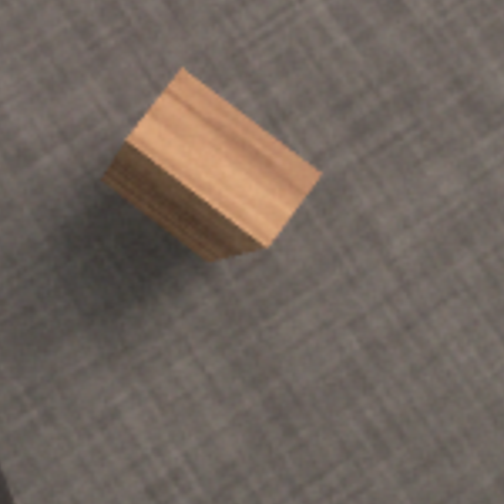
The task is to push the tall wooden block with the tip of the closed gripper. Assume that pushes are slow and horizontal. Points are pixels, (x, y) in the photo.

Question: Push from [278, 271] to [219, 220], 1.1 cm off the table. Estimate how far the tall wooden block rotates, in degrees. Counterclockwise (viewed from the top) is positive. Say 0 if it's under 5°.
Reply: 0
